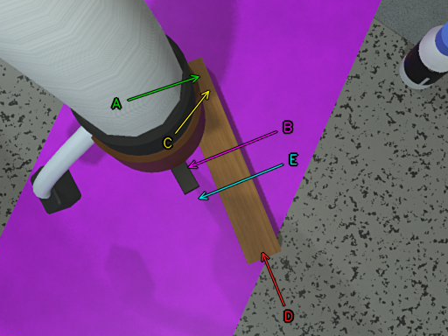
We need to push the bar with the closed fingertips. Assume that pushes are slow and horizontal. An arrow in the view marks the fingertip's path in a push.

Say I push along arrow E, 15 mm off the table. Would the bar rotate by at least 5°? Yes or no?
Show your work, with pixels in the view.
The push goes from (282, 164) to (199, 198).
In the view, it goes mostly left.
The center of mass is at (224, 161).
The push's line passes below the center of mass.
Pushing left, below the center of mass, turns it clockwise.
Answer: Yes
